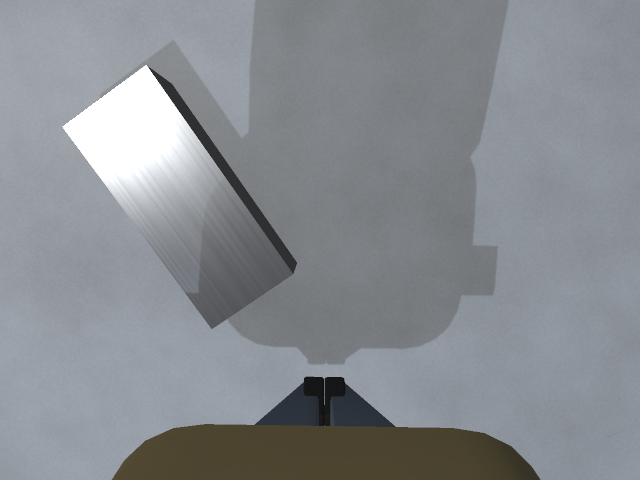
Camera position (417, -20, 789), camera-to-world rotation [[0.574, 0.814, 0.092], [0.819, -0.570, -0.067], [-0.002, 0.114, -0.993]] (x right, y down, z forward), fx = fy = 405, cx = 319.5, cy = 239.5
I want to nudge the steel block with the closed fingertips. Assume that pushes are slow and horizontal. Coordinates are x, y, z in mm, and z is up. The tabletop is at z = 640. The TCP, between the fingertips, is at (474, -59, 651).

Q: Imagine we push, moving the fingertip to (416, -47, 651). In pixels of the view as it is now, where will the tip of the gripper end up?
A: (255, 235)

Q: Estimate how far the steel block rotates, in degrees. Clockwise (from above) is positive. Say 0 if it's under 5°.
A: -7
